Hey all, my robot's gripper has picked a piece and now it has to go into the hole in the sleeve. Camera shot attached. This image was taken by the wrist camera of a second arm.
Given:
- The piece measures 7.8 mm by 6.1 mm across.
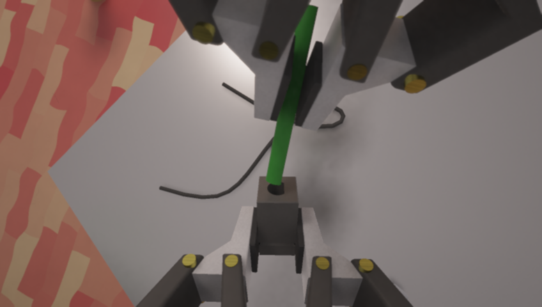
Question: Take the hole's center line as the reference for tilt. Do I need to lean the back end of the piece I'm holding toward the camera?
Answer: Yes.
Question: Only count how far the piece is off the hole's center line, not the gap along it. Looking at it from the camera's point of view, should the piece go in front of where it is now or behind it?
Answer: behind
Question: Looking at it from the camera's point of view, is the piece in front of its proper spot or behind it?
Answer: front
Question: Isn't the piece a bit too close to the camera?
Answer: Yes
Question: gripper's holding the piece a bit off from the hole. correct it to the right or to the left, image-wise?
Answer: to the right
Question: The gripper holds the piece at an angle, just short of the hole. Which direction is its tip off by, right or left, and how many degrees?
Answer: Left, 10 degrees
